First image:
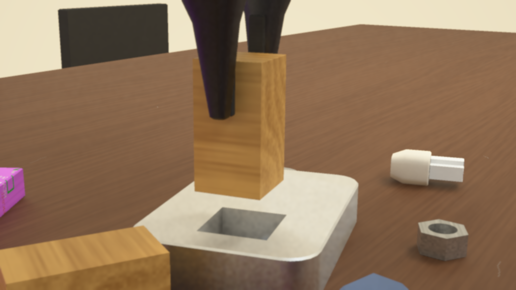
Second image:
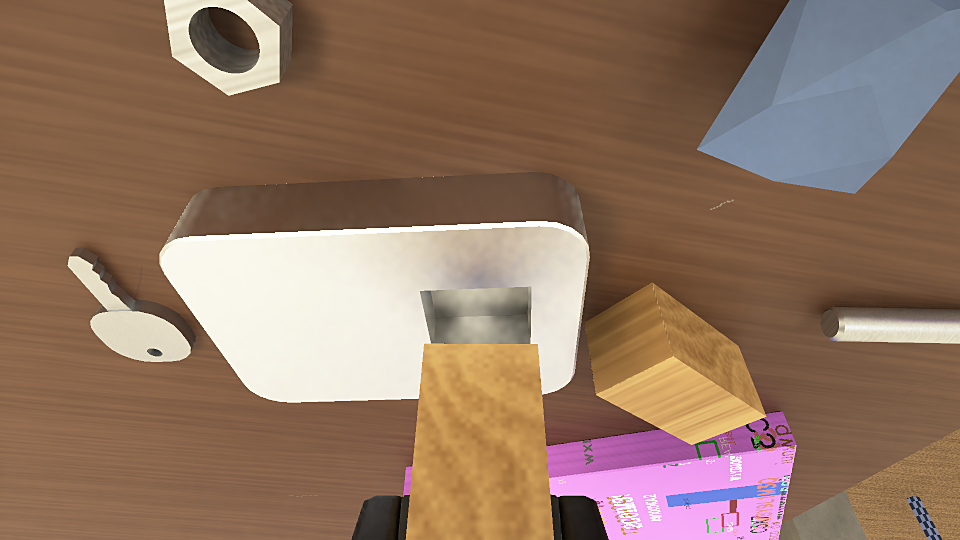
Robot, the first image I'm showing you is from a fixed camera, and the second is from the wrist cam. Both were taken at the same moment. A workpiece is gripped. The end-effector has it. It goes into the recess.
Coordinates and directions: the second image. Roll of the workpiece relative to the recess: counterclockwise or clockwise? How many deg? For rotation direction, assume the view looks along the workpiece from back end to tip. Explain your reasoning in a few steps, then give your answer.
Across its tip, its midline runs from [428, 373] to [533, 374]
Matched to the recess, that would run from [428, 375] to [533, 372]
So it's rolled about 3° clockwise
So: Clockwise, 3 degrees

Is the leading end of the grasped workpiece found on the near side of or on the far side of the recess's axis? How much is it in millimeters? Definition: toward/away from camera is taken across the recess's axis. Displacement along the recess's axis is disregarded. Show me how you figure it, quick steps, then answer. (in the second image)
The second image: tip at [480, 374], recess at [478, 322]
The first image: tip at [240, 185], recess at [243, 222]
Let g be the gap along the axis, d the offset away from the second image's camera, and s the offset to the right in the second image
s ≈ 0.5 mm
In the second image it looks 10.7 mm out along the axis: 0.8 g + 0.61 d = 10.7
In the first image it looks -0.9 mm across the axis (right is positive): -0.93 d - 0.38 s = -0.9
Solving: g = 12.8 mm, d = 0.8 mm
So: Far side, 0.8 mm

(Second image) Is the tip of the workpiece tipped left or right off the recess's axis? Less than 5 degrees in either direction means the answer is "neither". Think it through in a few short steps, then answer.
Tip at [480, 374]
30 mm back along its center line: [480, 524]
If it were straight, that would be at [481, 524]
The difference has a component of 1.0 px left
At about 5.81 px/mm, that's 1.0 / 5.81 = 0.2 mm
Its back end leans asin(0.2 / 30) = 0° that way
So: neither

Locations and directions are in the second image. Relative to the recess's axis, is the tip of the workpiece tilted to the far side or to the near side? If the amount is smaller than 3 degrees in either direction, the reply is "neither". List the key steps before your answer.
Tip at [480, 374]
30 mm back along its center line: [480, 524]
If it were straight, that would be at [481, 524]
The difference has a component of 0.0 px to the near side
At about 1.94 px/mm, that's 0.0 / 1.94 = 0.0 mm
Its back end leans asin(0.0 / 30) = 0° that way
So: neither

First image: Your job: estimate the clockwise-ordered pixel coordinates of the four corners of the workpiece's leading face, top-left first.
[194, 191], [223, 172], [283, 180], [259, 200]

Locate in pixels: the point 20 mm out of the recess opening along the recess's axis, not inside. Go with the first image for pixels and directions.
[243, 164]

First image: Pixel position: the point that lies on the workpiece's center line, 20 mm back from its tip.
[240, 125]

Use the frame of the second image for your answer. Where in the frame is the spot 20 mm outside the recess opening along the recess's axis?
[478, 402]

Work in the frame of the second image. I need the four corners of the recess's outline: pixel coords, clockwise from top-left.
[419, 290], [531, 286], [530, 350], [433, 354]

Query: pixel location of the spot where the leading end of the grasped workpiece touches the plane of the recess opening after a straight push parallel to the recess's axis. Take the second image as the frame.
[480, 325]

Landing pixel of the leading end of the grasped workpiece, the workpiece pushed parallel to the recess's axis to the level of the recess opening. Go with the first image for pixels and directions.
[240, 222]
